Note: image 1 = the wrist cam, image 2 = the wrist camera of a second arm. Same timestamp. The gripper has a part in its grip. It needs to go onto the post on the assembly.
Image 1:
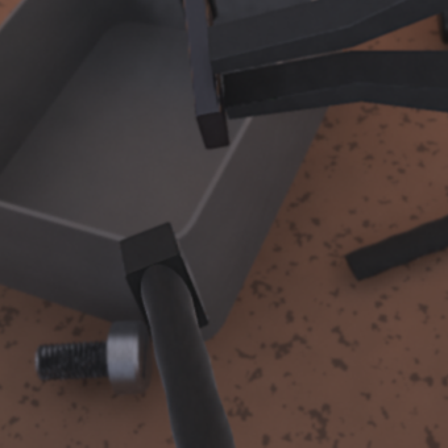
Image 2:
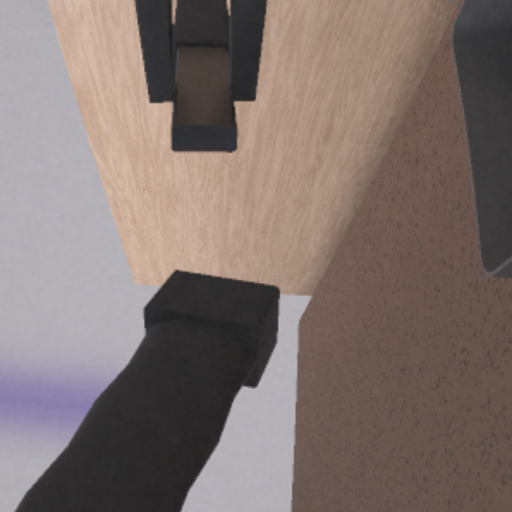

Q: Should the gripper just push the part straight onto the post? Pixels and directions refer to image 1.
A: No. Tilt the part's rear end 7° to the left and 23° further from the camera, pivoting on its leading end. Twist it 4° clockwise, as seen from its rear end. Shift the part 12.7 mm to the right and 5.1 mm nearer to the camera. Then guide it straight on.
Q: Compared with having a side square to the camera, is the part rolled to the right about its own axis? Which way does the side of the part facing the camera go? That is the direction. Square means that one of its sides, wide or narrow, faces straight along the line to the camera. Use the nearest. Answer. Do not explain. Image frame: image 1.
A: No
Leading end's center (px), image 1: (158, 264)
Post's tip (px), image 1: (213, 131)
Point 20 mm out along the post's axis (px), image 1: (223, 214)
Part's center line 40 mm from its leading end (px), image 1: (199, 423)
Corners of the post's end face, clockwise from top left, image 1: (194, 115), (220, 110), (230, 145), (205, 150)
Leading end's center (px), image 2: (225, 306)
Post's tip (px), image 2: (204, 139)
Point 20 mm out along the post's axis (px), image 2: (205, 208)
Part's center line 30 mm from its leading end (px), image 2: (141, 444)
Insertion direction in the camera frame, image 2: [-0.05, -0.68, 0.73]
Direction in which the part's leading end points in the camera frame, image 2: [0.31, -0.48, 0.82]
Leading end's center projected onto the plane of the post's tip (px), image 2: (219, 203)
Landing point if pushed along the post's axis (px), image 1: (151, 152)
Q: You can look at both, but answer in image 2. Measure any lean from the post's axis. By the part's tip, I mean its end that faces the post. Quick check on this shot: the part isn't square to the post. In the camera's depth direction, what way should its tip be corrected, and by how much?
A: Toward the camera, 13°
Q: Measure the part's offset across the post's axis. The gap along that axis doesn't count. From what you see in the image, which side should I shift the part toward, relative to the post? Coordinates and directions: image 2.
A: The left
